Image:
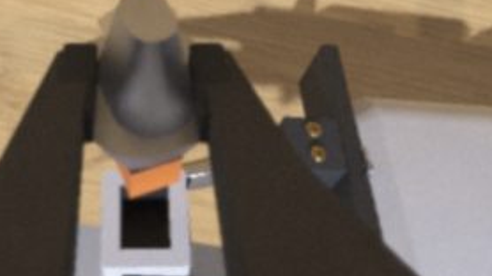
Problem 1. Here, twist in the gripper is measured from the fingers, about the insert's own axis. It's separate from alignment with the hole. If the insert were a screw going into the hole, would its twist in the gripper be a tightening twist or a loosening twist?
It would be a loosening twist of 20 degrees.
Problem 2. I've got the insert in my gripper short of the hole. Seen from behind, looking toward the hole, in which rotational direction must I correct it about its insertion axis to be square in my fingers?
Clockwise
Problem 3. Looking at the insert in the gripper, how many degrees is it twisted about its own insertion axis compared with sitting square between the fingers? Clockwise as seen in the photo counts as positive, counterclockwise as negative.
-20°
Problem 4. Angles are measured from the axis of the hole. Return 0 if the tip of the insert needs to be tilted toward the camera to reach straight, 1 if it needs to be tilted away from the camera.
1
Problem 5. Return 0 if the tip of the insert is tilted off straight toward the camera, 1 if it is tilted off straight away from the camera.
0
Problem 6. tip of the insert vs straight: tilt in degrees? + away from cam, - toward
-4°
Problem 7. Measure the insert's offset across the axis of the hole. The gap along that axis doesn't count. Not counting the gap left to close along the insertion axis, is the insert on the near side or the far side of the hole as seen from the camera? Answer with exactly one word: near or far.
far
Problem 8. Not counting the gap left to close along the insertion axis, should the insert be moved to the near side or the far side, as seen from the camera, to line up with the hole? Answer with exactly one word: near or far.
near
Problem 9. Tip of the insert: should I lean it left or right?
Right.
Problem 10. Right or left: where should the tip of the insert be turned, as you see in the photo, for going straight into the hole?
right
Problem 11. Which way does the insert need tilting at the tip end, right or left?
Right
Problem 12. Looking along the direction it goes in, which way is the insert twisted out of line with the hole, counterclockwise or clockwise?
It's twisted 20° counterclockwise out of line.
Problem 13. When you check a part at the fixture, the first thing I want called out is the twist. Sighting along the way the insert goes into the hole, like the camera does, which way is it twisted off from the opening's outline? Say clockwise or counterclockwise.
counterclockwise
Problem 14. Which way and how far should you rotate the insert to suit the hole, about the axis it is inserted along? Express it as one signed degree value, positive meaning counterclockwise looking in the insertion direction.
-20°
